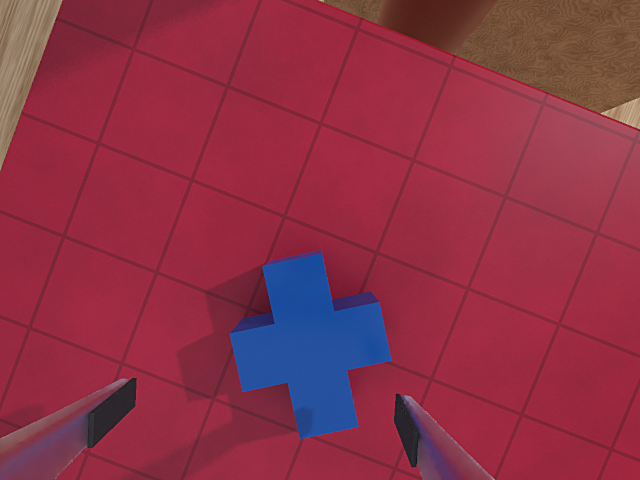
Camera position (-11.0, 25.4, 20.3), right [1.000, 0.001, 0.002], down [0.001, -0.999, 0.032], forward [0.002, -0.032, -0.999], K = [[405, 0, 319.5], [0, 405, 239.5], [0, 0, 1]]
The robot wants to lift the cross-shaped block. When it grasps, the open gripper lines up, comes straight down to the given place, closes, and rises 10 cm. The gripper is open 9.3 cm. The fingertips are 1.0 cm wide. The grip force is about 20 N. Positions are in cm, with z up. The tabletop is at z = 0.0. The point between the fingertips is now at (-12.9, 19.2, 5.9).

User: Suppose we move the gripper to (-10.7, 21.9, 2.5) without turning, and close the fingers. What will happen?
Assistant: It's held firmly, and lifts cleanly.

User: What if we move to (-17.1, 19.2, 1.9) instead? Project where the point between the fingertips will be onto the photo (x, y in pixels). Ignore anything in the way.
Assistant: (184, 362)
